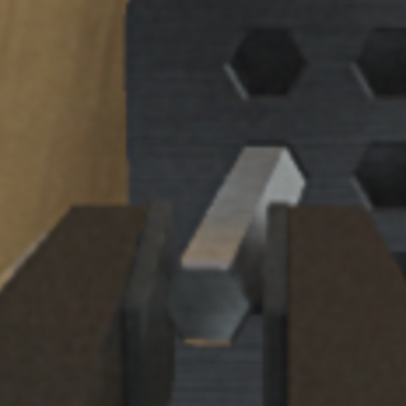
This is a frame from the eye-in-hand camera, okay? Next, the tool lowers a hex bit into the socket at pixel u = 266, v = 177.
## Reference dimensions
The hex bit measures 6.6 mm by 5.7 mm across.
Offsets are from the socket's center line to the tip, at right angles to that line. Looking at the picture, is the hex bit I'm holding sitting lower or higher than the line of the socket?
higher
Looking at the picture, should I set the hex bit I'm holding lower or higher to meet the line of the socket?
lower
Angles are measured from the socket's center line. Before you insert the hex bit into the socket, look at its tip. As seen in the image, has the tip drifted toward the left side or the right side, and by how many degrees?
The right side, 6 degrees
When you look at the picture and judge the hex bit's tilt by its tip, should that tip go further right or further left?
The tip should go further left.
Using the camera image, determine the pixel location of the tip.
[265, 180]
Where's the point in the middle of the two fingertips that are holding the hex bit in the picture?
[220, 288]
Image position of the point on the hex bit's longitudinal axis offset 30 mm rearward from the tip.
[216, 281]
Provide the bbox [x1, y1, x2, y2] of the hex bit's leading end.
[228, 146, 302, 213]
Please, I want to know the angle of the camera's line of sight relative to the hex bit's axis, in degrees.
15 degrees
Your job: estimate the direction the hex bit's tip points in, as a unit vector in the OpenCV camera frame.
[0.10, -0.28, 0.95]
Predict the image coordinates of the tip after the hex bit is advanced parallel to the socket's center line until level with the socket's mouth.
[268, 137]
